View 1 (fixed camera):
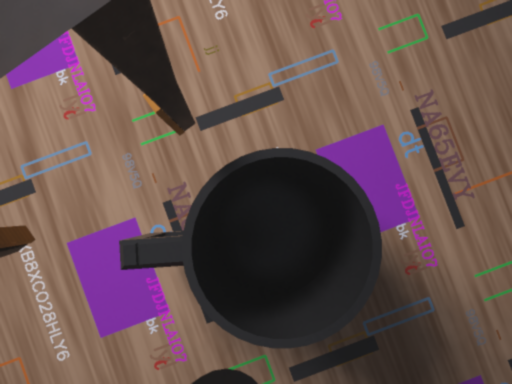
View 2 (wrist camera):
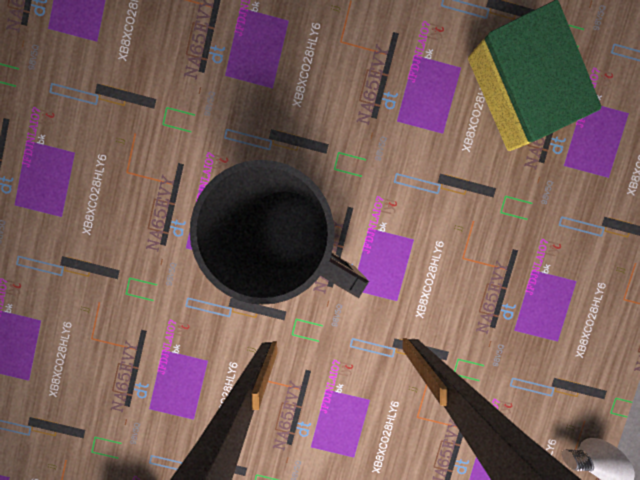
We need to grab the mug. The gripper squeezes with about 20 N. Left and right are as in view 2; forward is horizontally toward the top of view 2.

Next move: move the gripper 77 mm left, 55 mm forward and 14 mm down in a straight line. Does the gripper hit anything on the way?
Yes
